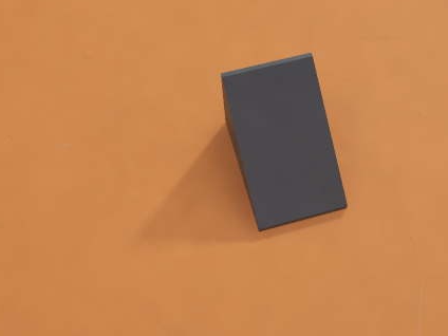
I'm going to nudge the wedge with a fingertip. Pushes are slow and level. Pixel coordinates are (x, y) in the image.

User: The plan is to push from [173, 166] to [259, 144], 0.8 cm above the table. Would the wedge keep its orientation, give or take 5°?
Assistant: Yes.
